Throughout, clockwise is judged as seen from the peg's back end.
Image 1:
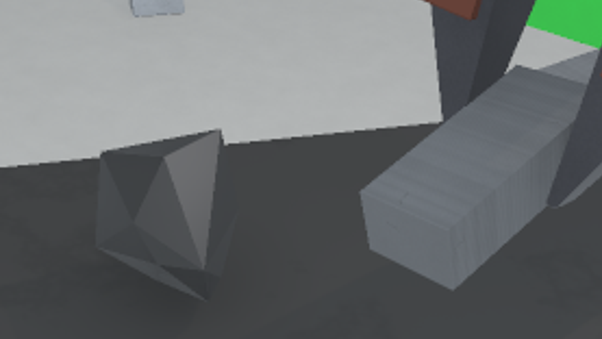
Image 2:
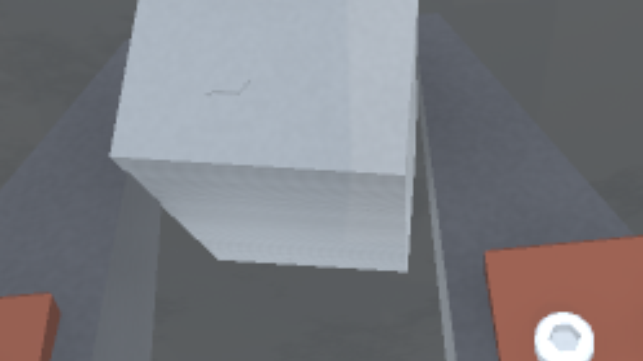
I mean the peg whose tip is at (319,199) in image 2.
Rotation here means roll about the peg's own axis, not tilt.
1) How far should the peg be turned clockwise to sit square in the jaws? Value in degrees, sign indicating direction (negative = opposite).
-9
